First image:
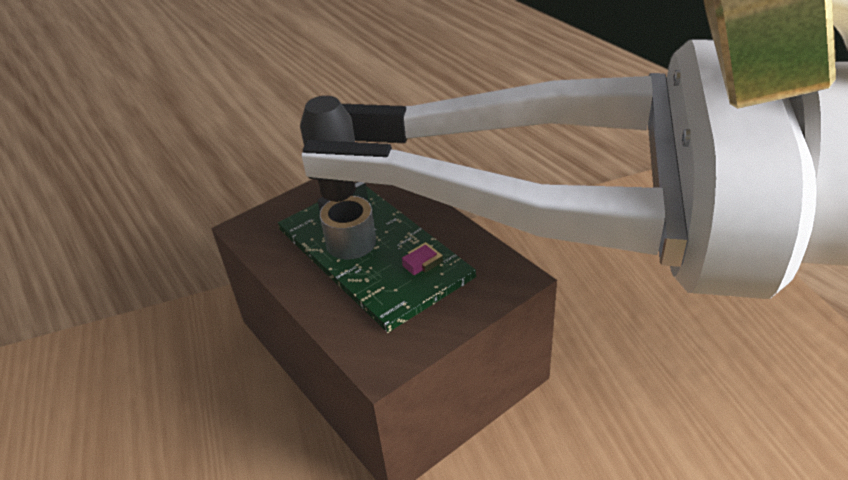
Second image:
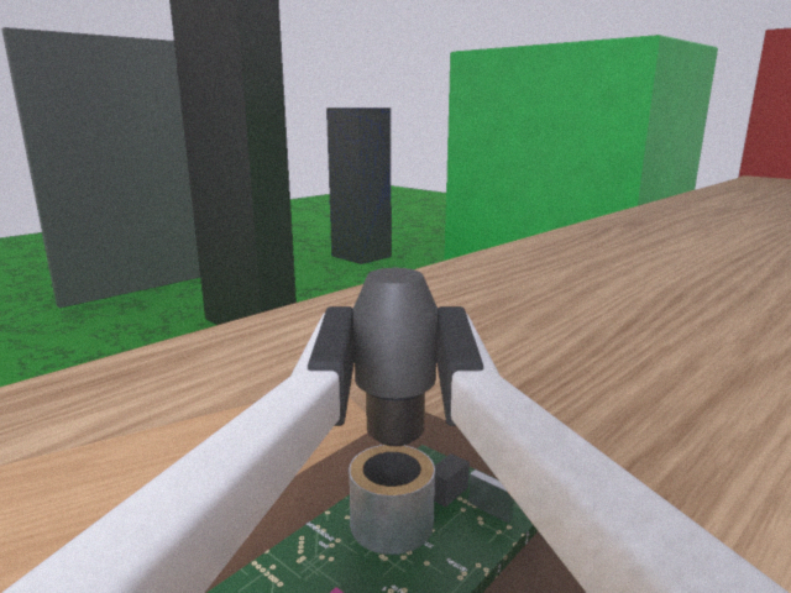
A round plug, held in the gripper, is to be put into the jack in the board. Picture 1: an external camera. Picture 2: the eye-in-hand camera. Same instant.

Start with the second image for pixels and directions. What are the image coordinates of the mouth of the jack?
[391, 468]
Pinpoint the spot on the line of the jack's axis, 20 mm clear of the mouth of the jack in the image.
[391, 388]
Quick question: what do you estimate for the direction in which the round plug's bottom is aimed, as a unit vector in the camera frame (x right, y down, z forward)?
[0.00, 0.95, 0.32]
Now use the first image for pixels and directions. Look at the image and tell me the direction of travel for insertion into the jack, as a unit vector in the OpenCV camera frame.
[0.07, 0.75, 0.66]
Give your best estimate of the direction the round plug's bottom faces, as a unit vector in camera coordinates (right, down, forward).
[0.07, 0.75, 0.66]
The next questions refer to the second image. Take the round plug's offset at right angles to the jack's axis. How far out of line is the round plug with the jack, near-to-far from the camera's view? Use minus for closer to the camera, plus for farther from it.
+1.7 mm
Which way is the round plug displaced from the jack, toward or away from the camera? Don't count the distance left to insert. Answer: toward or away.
away
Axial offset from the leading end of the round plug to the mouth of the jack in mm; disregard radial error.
7.4 mm
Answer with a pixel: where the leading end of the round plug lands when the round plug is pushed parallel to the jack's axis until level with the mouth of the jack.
[395, 463]
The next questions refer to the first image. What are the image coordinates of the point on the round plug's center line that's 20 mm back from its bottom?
[330, 147]
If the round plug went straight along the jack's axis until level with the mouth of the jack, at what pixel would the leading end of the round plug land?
[341, 210]
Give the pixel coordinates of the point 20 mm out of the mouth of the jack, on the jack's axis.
[337, 167]
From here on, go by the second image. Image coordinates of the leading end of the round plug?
[395, 435]
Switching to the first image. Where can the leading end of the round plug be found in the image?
[338, 194]
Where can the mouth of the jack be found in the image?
[345, 211]
